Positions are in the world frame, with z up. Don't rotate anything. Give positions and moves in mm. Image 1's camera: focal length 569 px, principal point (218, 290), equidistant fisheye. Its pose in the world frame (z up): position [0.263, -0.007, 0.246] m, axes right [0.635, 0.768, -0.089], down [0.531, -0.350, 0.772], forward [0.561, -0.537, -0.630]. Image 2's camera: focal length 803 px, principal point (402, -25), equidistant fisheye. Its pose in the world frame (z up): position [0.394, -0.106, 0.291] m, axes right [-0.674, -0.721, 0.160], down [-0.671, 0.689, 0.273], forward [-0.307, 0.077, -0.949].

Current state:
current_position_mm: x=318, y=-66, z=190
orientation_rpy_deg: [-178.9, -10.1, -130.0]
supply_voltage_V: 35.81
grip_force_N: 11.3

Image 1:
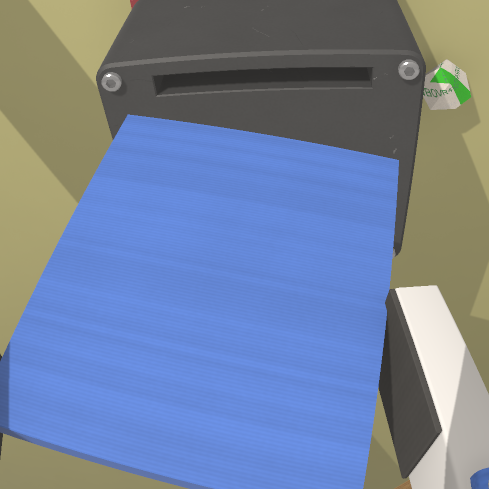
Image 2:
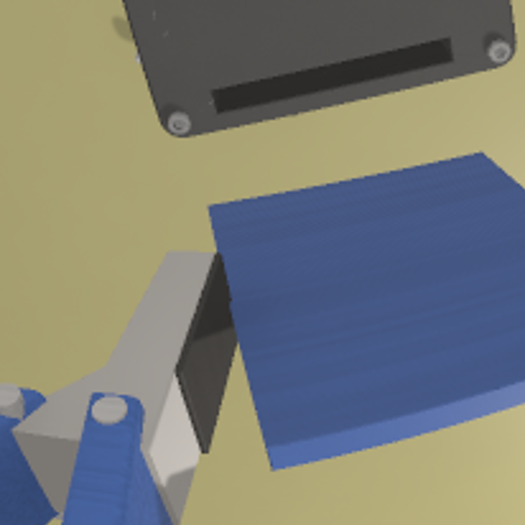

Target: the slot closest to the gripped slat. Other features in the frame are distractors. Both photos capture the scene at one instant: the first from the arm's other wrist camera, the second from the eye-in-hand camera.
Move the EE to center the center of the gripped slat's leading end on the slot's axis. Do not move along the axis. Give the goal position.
x=324, y=-72, z=190
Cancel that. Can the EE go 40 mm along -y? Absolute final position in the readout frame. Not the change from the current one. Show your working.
Now at x=318, y=-66, z=190
Move by x=0, y=-40, z=0
x: 318 + 0 = 318
y: -66 - 40 = -106
z: 190 + 0 = 190
Final answer: x=318, y=-106, z=190
